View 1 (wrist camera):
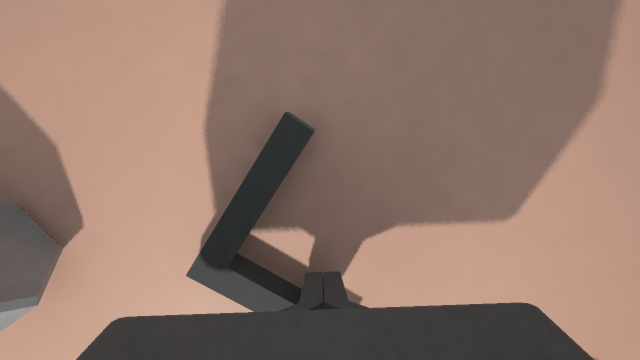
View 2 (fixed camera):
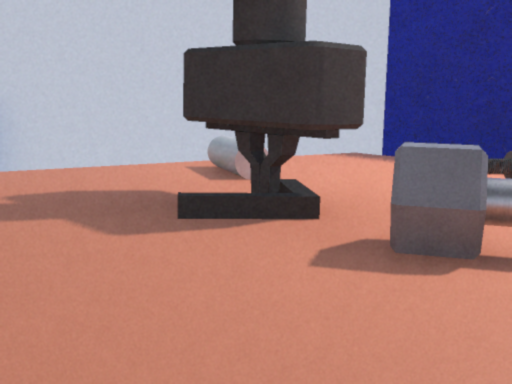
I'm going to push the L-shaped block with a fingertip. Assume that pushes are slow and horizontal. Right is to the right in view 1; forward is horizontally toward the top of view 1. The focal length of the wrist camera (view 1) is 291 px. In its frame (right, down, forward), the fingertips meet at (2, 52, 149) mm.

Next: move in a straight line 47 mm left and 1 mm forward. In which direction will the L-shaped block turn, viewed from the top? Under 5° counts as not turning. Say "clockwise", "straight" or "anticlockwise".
clockwise
